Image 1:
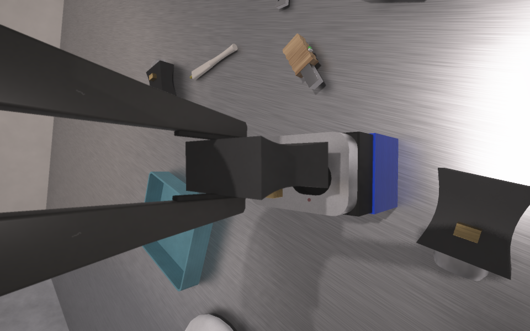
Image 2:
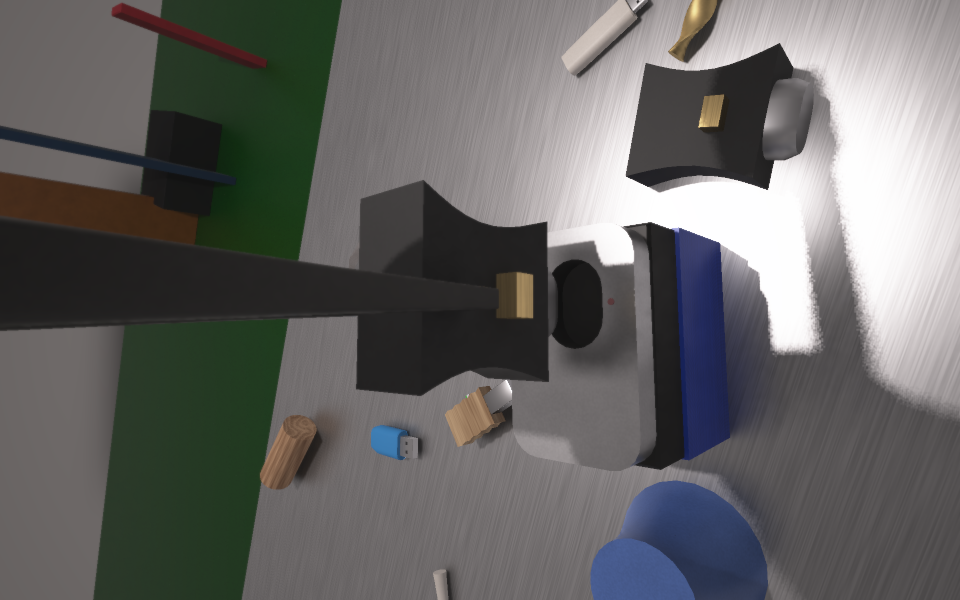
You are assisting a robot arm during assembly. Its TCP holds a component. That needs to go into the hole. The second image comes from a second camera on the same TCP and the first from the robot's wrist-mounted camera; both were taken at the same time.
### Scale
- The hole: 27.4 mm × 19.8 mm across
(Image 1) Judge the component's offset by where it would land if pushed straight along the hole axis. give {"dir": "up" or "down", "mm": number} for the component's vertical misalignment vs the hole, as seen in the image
{"dir": "up", "mm": 7}
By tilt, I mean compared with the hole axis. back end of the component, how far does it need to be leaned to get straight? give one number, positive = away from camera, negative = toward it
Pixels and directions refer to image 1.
+1.5°
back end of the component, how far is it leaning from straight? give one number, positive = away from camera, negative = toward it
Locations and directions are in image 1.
-1.5°
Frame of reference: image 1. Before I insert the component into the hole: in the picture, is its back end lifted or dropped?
Dropped
